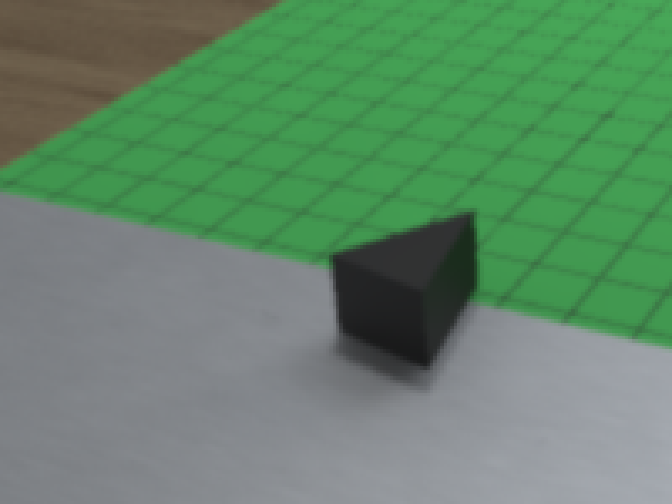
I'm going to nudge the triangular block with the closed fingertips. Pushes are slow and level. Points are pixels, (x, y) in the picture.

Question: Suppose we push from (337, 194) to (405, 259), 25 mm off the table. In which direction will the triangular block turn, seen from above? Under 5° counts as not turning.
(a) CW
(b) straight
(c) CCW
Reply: b
